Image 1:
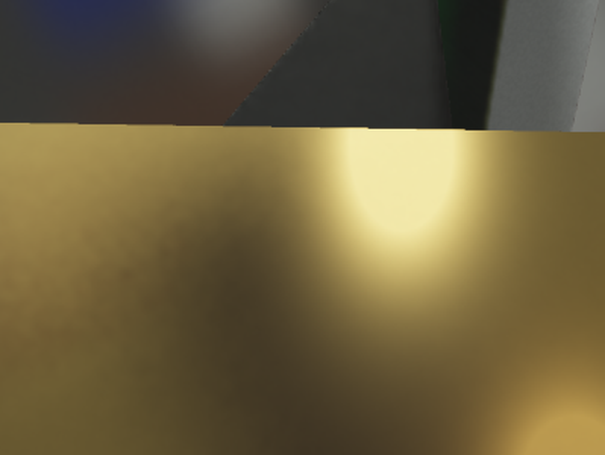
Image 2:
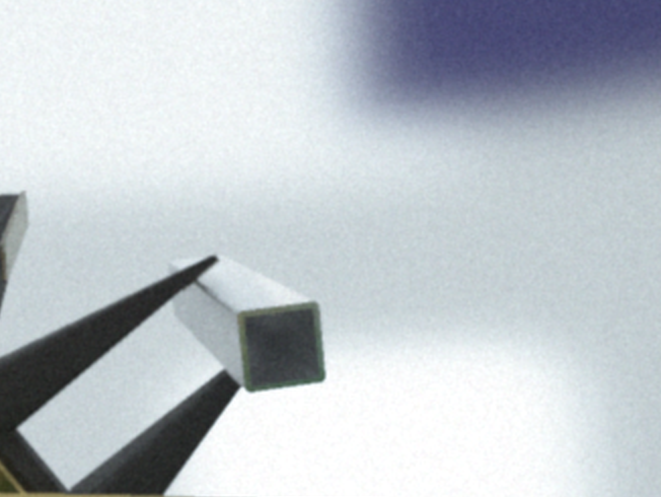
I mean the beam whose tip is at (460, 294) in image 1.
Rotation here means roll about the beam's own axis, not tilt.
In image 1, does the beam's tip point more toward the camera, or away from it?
away

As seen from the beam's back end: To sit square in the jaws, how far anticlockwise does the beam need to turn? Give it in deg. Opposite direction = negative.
-32
